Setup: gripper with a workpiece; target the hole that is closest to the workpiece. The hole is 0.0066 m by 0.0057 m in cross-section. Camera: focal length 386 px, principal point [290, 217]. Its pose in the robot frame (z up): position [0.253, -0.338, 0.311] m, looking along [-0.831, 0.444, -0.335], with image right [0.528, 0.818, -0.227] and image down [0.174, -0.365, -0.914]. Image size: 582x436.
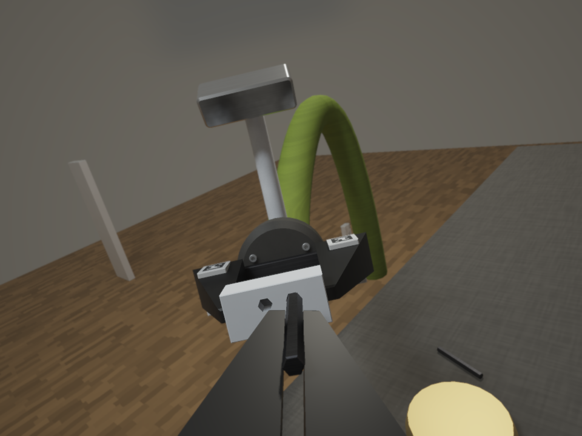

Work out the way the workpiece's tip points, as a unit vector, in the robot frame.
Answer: [-0.84, 0.50, -0.23]
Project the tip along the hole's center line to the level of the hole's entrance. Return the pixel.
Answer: [294, 291]
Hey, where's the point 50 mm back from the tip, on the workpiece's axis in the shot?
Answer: [293, 360]
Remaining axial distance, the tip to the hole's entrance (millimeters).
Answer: 10.4 mm
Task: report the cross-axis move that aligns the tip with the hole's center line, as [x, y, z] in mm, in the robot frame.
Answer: [-0.1, -1.5, -3.2]
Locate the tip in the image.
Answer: [294, 299]
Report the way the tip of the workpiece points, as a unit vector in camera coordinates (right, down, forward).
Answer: [0.01, -0.12, 0.99]
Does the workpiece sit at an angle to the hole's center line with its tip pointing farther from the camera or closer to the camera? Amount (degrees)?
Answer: 0.0 deg
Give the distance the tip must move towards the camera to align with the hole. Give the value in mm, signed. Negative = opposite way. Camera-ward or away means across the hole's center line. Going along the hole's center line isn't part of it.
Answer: -3.5
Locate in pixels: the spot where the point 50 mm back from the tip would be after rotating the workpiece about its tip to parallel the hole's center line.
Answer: [293, 360]
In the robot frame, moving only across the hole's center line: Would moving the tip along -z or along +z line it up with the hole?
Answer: -z
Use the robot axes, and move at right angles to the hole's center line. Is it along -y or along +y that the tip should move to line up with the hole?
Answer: -y
